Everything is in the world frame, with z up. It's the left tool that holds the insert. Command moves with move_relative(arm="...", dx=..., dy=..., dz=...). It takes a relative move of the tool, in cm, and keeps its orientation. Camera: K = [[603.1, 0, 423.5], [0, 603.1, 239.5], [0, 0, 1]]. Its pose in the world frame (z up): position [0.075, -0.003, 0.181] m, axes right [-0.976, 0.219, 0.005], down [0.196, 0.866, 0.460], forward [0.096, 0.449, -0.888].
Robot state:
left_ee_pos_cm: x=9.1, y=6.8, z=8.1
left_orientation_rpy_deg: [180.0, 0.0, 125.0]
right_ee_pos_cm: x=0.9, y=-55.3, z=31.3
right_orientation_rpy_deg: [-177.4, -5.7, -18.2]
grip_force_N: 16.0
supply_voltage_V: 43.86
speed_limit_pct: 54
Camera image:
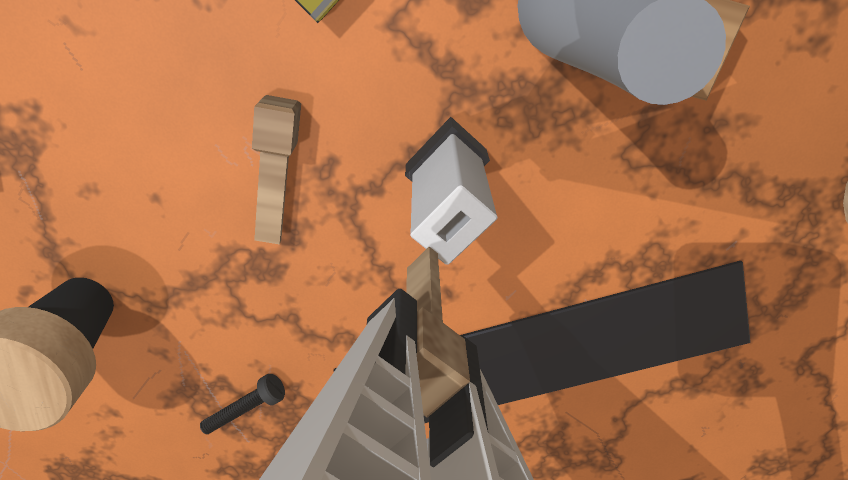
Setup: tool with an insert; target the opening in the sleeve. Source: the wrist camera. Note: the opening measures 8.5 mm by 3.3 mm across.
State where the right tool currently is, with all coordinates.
x=0.9, y=-55.3, z=31.3
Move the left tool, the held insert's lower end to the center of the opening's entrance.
move_relative(arm="left", dx=-0.9, dy=-0.7, dz=-0.1)
